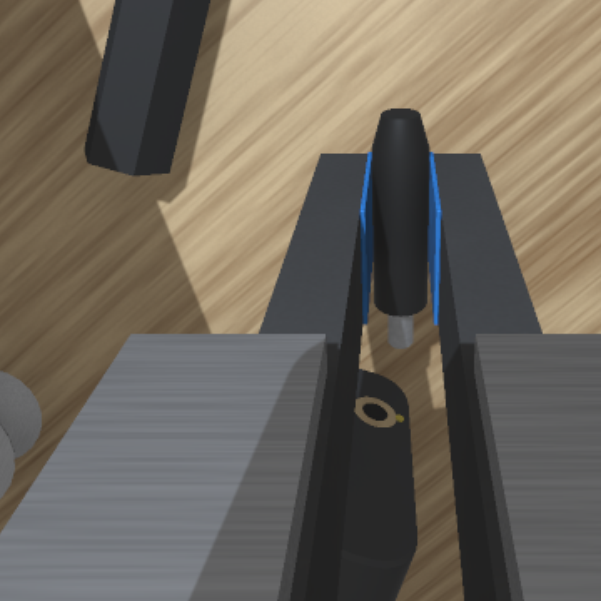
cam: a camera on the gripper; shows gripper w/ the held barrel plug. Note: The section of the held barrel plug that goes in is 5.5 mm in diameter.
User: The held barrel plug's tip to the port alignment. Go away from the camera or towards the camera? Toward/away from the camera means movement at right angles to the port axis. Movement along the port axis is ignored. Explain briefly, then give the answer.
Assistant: Tip at [400, 343], port at [375, 411]
Gap along the axis ≈ 18.4 mm
Pushed straight in, it lands at [373, 415]
Its miss has a component of 4.4 px towards the camera
Scale that way ≈ 2.6 px/mm
Offset = 4.4 / 2.6 = 1.7 mm
=> away

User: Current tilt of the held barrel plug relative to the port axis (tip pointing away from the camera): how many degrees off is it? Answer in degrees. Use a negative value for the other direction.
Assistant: +14

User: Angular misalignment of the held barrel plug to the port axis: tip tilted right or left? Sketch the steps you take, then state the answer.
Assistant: Tip at [400, 343]
50 mm back along its center line: [400, 125]
If it were straight, that would be at [481, 128]
The difference has a component of 73.7 px left
At about 5.09 px/mm, that's 73.7 / 5.09 = 14.5 mm
Its tail end leans asin(14.5 / 50) = 17° that way, so its tip points right
=> right
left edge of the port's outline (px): [362, 406]
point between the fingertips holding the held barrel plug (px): [400, 201]
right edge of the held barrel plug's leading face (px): [409, 344]
